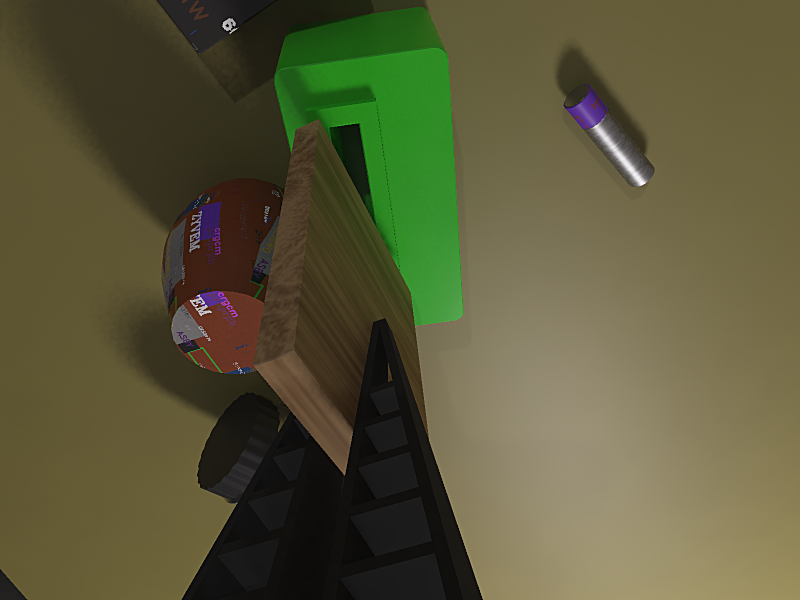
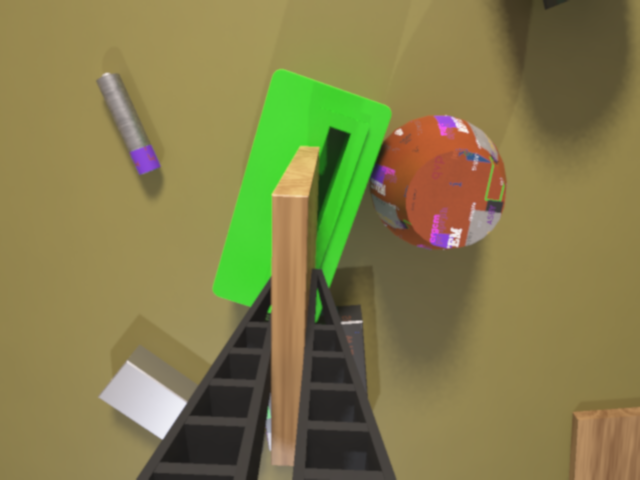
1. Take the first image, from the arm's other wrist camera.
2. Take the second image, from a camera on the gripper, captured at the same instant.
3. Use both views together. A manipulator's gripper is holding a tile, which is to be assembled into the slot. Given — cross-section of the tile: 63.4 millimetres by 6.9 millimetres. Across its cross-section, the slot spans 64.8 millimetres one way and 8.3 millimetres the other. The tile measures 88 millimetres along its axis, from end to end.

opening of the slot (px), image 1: (361, 225)
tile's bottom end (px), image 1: (359, 219)
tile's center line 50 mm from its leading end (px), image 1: (361, 332)
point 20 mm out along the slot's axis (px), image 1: (363, 263)
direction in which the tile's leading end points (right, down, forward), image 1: [-0.06, -0.63, 0.78]
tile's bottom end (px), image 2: (307, 230)
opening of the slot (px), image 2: (313, 210)
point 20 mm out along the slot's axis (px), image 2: (311, 223)
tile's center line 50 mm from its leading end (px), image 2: (299, 278)
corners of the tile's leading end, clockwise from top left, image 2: (300, 146), (319, 147), (314, 306), (296, 305)
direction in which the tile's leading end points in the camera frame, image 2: [0.01, -0.31, 0.95]
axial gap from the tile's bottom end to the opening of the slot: 0.0068 m
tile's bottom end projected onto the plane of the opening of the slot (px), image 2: (308, 226)
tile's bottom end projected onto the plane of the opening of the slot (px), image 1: (358, 207)
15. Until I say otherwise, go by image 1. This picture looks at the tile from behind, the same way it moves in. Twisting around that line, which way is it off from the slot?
Counterclockwise.
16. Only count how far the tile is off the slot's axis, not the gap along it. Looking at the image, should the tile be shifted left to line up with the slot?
No
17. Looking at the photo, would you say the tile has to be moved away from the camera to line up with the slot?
Yes
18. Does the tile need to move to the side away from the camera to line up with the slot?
Yes
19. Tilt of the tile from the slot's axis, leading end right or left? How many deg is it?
right, 1°
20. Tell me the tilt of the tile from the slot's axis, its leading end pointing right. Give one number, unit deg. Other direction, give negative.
1
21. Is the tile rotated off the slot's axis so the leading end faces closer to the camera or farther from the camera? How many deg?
0°
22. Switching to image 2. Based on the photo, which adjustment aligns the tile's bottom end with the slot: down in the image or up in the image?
up
